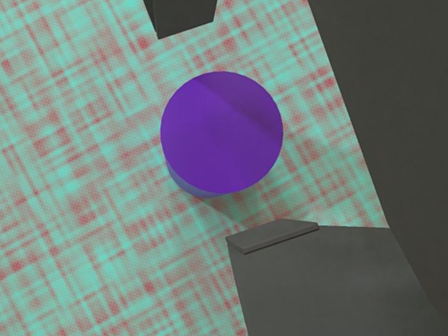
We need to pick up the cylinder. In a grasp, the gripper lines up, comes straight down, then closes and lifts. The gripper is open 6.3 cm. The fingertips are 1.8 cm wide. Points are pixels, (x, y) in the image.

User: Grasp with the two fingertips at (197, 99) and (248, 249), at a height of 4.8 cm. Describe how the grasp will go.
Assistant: A finger hits the cylinder on the way in.
